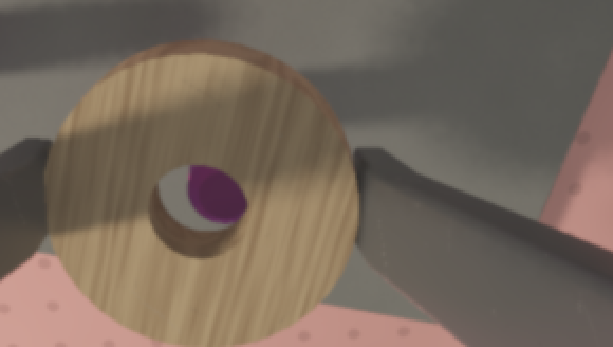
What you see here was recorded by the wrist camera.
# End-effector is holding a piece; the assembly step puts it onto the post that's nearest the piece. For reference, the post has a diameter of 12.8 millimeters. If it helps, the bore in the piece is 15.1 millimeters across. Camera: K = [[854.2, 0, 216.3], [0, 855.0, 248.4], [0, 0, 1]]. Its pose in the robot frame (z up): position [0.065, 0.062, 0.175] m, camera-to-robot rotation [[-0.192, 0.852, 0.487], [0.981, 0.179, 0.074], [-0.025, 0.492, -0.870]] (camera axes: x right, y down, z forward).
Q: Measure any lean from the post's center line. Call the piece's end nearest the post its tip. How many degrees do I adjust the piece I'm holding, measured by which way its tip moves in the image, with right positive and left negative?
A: -4°
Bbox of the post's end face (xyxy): [198, 171, 251, 218]
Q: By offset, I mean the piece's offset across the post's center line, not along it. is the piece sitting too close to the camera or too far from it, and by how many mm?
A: too close to the camera, 3.0 mm
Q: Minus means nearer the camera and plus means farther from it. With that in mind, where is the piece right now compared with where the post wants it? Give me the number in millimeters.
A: -3.0 mm
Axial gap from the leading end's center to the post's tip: 3.9 mm
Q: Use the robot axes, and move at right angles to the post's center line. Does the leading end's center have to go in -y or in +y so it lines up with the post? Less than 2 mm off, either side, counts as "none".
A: +y
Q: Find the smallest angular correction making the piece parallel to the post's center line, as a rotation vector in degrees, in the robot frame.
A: [-4, 4, 0]
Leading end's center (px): x=205, y=187
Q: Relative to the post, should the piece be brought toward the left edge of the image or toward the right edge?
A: It should be brought toward the right edge.
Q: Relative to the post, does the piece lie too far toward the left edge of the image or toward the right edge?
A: It lies too far toward the left edge.
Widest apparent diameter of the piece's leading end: 295 px
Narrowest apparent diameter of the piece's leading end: 274 px
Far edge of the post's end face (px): x=223, y=218
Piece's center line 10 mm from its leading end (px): x=198, y=211
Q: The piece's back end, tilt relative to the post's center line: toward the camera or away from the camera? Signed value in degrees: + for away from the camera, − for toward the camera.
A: -4
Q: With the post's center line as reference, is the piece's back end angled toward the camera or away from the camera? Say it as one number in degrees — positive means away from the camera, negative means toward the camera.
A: -4
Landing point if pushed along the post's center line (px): x=206, y=177
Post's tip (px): x=224, y=195
